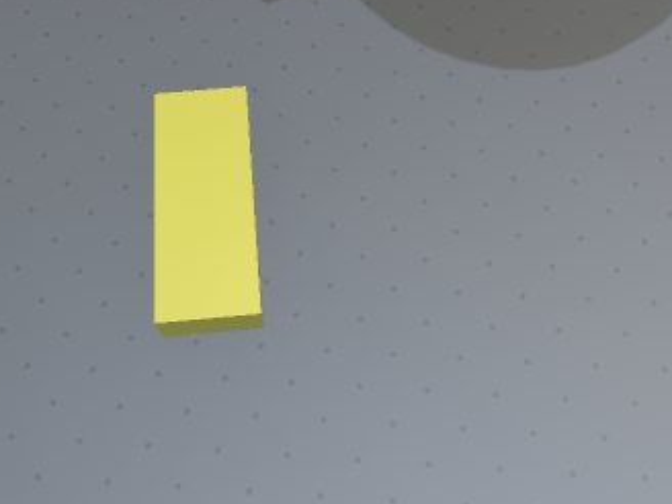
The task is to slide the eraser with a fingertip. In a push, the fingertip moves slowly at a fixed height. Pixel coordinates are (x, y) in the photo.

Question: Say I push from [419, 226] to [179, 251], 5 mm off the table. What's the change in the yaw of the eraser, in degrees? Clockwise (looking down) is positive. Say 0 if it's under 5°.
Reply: 44
